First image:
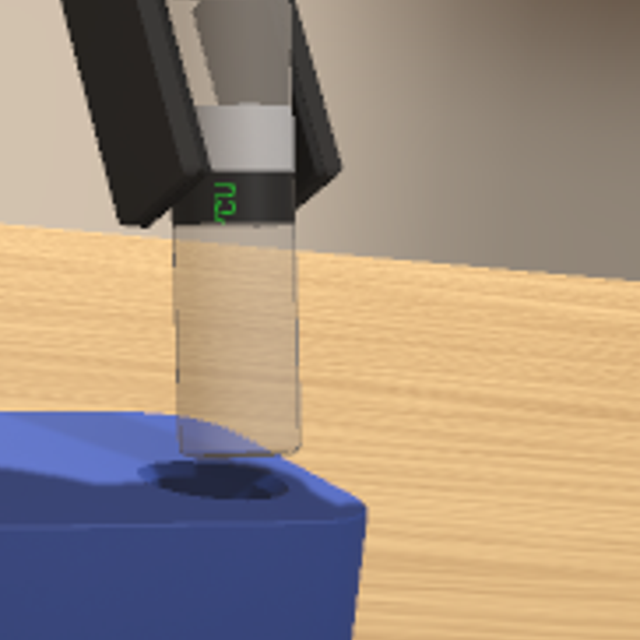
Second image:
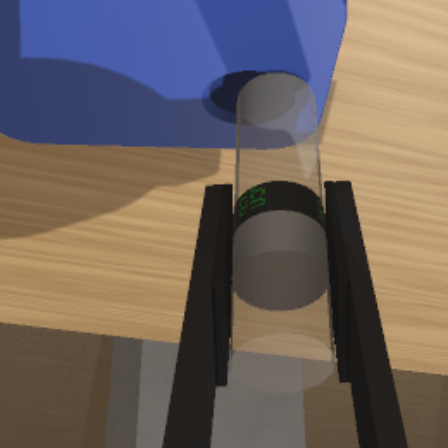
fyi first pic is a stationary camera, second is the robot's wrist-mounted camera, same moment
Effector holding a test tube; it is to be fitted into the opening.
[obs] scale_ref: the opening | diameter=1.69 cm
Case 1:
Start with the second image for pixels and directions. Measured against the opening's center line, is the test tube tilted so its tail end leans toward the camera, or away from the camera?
Toward
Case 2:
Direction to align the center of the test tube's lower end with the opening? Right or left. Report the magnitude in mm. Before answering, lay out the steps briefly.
Tip at (276, 99), opening at (248, 98)
Gap along the axis ≈ 2.4 mm
Pushed straight in, it lands at (275, 89)
Its miss has a component of 27.6 px right
Scale that way ≈ 4.7 px/mm
Offset = 27.6 / 4.7 = 5.9 mm
Answer: Left, 5.9 mm
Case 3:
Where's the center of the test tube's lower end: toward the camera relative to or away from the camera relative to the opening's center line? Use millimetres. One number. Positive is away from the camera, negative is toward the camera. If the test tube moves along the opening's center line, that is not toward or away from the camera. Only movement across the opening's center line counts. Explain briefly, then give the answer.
The second image: tip at (276, 99), opening at (248, 98)
The first image: tip at (240, 455), opening at (213, 480)
Let g be the gap along the axis, d the offset away from the second image's camera, and s the offset to the right in the second image
s ≈ 5.9 mm
In the second image it looks 0.2 mm out along the axis: 0.82 g + 0.57 d - 0.01 s = 0.2
In the first image it looks 3.7 mm out along the axis: 0.97 g - 0.19 d + 0.13 s = 3.7
Solving: g = 2.4 mm, d = -3.0 mm
Answer: -3.0
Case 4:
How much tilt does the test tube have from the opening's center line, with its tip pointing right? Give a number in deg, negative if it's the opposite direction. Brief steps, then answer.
Tip at (276, 99)
50 mm back along its center line: (281, 303)
If it were straight, that would be at (286, 336)
The difference has a component of 4.9 px left
At about 5.92 px/mm, that's 4.9 / 5.92 = 0.8 mm
Its tail end leans asin(0.8 / 50) = 1° that way, so its tip points right
Answer: 1
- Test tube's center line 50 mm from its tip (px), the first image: (229, 76)
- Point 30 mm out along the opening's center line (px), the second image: (250, 227)
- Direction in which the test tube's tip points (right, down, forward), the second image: [-0.03, -0.60, 0.80]
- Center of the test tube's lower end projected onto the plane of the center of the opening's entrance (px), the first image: (238, 473)
